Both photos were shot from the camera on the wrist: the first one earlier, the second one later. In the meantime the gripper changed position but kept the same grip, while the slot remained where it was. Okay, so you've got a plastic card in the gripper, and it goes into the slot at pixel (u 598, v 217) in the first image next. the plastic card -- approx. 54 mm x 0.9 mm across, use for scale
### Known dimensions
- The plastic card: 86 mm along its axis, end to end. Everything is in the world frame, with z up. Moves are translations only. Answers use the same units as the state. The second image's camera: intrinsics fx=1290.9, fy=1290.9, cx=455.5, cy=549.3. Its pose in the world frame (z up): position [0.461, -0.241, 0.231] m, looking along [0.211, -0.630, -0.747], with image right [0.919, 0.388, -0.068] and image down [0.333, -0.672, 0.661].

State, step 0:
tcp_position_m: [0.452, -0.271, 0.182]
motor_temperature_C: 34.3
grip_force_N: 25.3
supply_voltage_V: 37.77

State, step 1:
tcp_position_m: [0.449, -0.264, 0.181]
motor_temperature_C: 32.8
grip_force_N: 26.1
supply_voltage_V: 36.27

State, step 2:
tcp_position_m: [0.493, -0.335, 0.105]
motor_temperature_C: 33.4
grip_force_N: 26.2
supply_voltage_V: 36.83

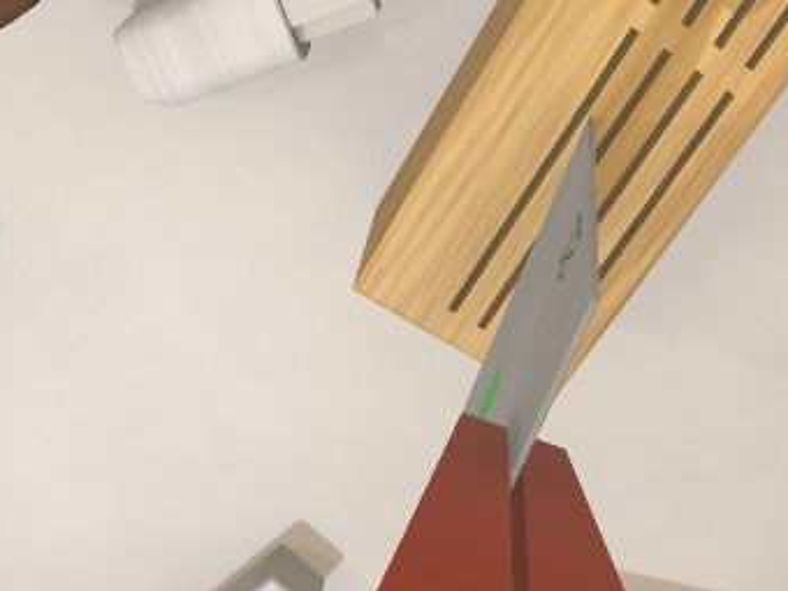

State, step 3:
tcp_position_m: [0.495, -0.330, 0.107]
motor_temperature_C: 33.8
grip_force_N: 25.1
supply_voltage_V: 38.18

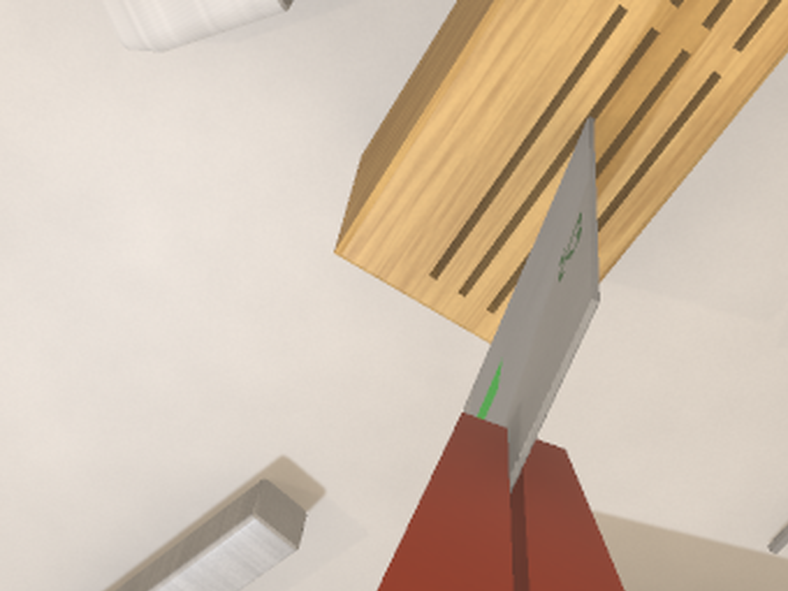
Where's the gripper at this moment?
[0.495, -0.330, 0.107]
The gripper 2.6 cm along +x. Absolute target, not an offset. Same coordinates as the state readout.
[0.521, -0.330, 0.107]
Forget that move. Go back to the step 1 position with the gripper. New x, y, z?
[0.449, -0.264, 0.181]
